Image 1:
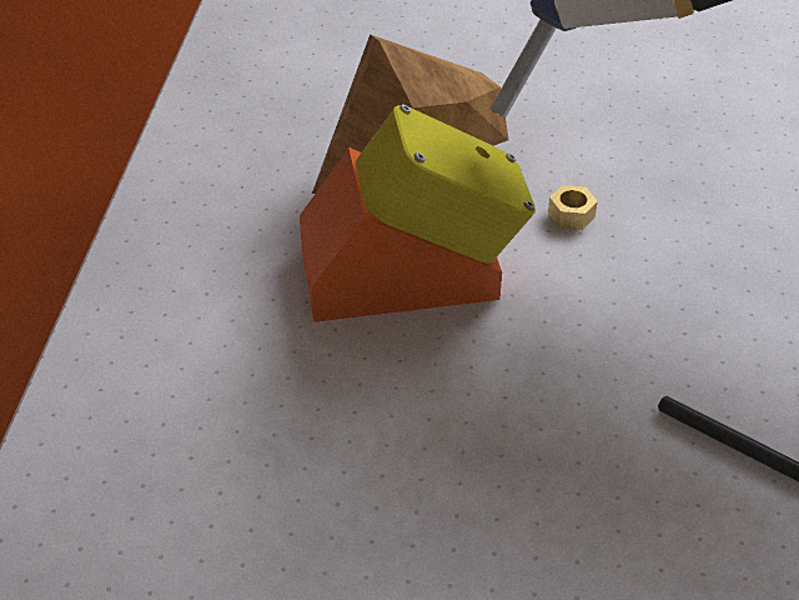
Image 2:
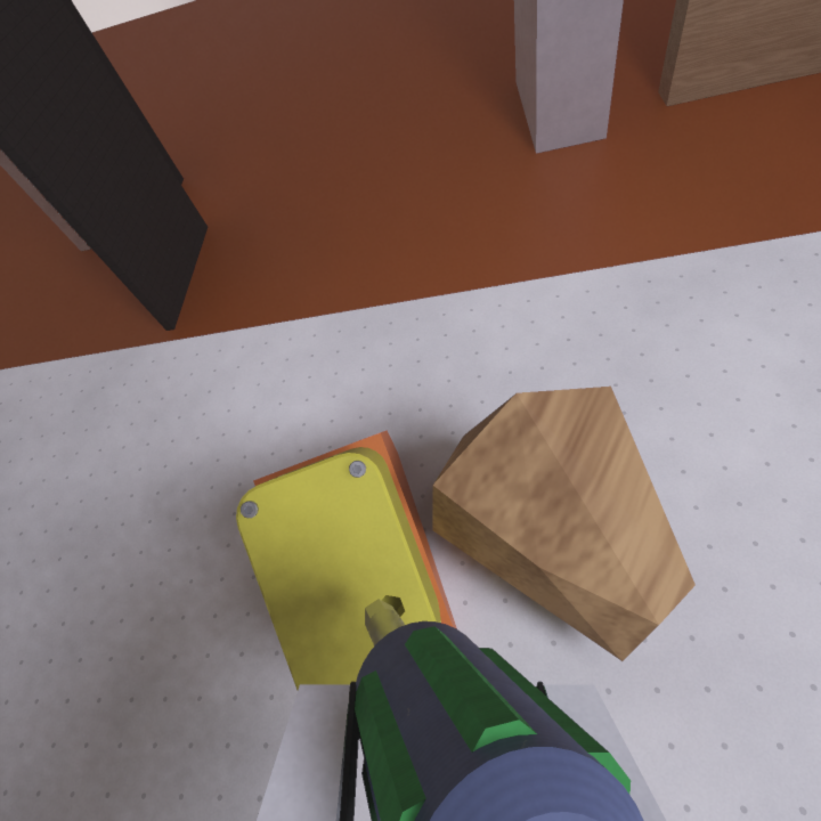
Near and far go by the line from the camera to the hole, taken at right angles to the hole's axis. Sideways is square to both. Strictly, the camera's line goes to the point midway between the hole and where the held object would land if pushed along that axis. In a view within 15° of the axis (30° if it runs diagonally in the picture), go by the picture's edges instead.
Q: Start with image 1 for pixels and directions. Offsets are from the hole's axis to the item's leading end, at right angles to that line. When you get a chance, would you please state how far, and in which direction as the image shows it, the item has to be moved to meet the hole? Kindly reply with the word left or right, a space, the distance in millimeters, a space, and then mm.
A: right 5 mm
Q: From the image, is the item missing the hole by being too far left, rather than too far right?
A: Yes
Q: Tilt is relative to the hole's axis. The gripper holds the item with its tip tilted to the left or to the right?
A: The tip is tilted to the right.
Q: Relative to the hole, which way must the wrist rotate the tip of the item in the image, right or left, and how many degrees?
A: Left, 9 degrees
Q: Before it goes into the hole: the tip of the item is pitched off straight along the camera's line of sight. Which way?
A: Toward the lens
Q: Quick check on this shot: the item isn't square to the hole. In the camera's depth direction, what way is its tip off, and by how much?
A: Toward the camera, 11°
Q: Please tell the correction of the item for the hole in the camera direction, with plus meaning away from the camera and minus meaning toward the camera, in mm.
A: +3 mm
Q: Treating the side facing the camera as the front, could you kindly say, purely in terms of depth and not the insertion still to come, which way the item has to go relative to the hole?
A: Toward the back
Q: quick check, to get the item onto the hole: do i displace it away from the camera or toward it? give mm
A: away from the camera, 3 mm
